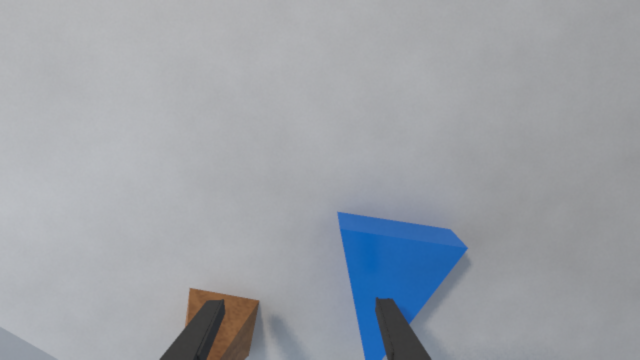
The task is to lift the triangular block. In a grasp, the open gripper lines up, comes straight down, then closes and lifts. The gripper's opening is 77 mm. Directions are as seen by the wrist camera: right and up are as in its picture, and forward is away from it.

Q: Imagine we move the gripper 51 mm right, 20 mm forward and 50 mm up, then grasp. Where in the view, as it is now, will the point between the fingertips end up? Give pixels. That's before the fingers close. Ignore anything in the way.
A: (391, 204)

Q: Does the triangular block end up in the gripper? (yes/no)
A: no
